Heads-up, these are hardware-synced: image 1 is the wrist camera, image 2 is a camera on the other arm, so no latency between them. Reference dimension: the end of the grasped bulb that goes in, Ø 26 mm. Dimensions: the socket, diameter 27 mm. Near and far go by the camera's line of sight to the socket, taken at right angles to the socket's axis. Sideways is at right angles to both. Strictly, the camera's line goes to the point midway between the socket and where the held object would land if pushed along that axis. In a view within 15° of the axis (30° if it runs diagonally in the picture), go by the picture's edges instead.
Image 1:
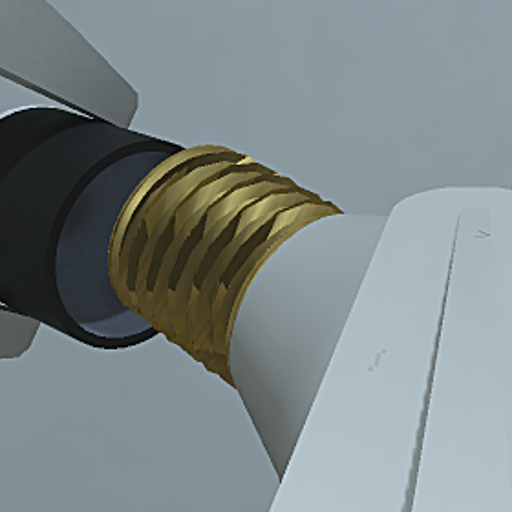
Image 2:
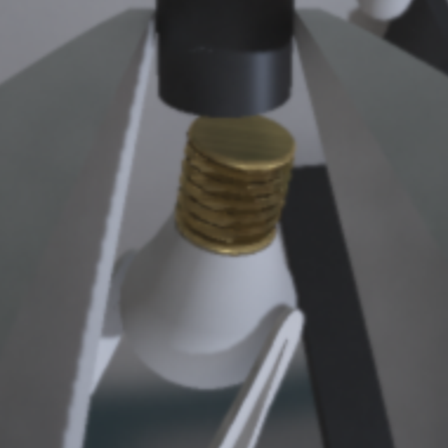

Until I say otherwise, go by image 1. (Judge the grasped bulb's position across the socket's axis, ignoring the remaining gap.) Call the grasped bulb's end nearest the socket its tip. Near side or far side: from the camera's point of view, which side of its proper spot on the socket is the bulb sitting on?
Near side
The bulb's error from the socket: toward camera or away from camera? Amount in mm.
Toward camera, 2.4 mm.
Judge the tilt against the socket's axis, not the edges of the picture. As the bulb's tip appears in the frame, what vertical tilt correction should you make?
Tip tilted down
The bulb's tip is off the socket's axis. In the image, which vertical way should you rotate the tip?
Down
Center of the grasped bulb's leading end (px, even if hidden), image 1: [182, 227]
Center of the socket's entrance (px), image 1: [138, 244]
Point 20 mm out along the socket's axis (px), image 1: [231, 281]
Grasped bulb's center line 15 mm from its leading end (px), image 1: [253, 273]
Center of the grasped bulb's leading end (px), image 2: [243, 134]
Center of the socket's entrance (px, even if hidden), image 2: [224, 90]
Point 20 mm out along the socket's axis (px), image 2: [224, 167]
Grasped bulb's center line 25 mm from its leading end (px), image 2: [225, 219]
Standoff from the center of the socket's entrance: 9.9 mm
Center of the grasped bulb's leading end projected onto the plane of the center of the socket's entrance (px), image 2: [243, 94]
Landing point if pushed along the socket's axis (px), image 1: [138, 211]
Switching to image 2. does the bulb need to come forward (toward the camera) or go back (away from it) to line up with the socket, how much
back, 2.3 mm
